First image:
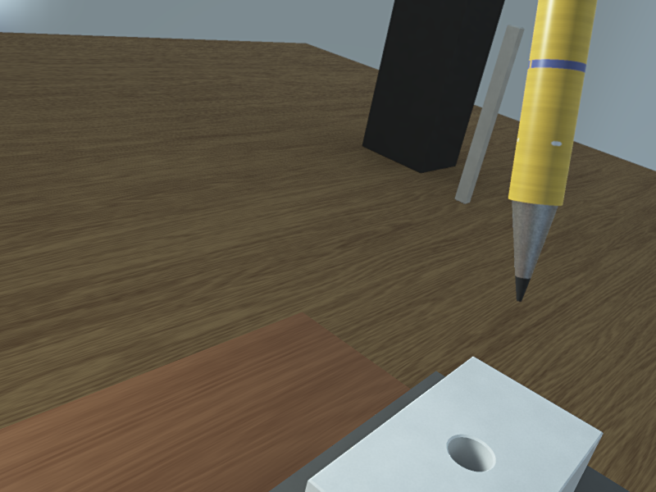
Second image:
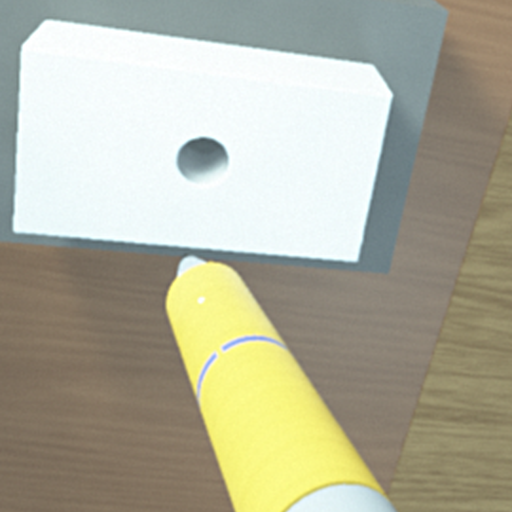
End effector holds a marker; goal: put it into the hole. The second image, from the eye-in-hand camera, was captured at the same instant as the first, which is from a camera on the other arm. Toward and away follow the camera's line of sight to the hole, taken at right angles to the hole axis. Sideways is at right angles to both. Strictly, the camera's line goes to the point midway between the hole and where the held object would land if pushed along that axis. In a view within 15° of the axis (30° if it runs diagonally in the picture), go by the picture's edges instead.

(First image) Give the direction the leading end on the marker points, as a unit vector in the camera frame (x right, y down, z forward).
[-0.10, 0.98, 0.19]
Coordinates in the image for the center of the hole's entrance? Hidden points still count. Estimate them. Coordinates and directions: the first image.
(470, 452)
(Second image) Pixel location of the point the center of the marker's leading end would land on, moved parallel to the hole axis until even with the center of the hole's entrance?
(193, 154)
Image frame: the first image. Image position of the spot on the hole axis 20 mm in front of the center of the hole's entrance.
(485, 415)
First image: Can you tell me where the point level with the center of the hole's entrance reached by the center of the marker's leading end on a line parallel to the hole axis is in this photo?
(460, 453)
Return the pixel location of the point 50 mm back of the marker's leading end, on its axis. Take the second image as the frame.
(218, 322)
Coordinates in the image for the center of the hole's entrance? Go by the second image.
(203, 162)
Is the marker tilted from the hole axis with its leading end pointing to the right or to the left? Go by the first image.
right
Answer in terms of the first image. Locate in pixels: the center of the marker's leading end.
(519, 300)
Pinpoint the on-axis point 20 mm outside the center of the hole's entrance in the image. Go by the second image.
(202, 184)
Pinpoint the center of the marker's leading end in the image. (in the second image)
(185, 257)
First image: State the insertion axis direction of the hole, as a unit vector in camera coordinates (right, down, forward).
[-0.19, 0.88, 0.44]
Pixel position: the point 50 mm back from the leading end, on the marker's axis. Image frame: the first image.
(541, 162)
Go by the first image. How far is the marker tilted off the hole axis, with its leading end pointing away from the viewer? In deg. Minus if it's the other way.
-12.2
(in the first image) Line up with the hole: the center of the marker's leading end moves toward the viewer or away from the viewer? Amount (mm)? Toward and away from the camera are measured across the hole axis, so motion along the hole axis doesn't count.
away, 3.0 mm
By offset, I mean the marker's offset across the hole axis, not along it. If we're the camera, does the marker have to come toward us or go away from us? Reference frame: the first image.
away from us
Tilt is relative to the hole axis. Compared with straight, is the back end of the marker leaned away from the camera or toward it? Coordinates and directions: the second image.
Toward the camera
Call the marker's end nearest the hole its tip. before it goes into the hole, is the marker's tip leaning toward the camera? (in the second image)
no
